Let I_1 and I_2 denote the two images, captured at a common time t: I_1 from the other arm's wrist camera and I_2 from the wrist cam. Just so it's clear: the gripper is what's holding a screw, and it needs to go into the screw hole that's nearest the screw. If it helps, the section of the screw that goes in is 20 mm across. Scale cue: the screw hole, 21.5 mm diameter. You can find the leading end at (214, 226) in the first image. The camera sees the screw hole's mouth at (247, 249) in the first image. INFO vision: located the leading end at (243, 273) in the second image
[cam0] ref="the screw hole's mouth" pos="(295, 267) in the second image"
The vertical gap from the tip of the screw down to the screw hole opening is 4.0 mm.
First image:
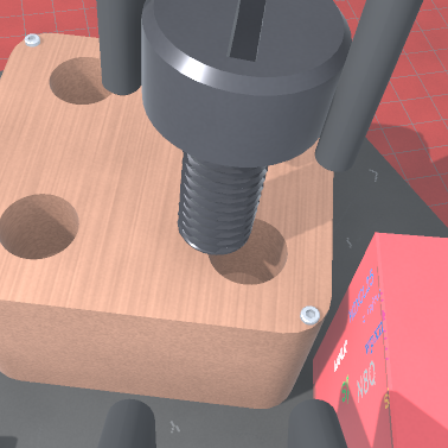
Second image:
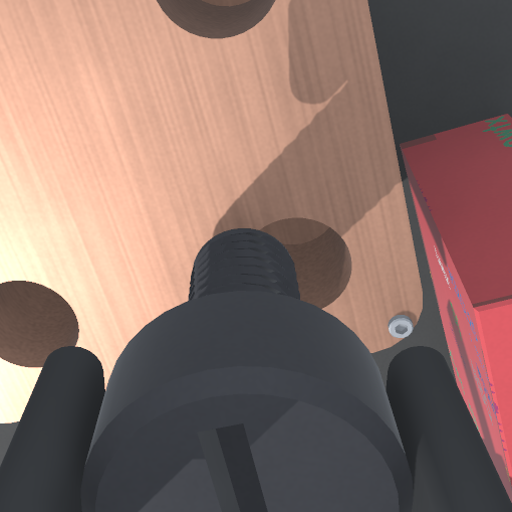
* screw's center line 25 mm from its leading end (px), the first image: (225, 158)
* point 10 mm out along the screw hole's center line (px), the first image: (251, 227)
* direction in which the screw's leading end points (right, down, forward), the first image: [-0.11, 0.52, 0.85]
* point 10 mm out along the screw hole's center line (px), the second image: (297, 295)
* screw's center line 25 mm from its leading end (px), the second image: (244, 346)
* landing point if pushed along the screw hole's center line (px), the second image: (244, 263)
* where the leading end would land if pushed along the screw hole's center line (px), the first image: (213, 235)

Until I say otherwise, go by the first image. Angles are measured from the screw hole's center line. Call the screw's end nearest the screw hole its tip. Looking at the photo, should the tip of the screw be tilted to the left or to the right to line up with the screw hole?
To the right.

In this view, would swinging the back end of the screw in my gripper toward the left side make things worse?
No

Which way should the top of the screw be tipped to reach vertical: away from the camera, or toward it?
toward

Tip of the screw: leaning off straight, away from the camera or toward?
Toward

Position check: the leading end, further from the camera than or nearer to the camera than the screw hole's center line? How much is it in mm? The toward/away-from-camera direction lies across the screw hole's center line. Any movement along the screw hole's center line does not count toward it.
further, 3.4 mm

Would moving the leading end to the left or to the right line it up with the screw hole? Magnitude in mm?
right, 9.5 mm

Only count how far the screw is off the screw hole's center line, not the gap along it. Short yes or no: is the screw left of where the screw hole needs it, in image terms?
Yes

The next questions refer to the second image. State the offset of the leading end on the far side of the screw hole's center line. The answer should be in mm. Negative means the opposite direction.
-1.0

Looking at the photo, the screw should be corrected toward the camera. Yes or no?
No
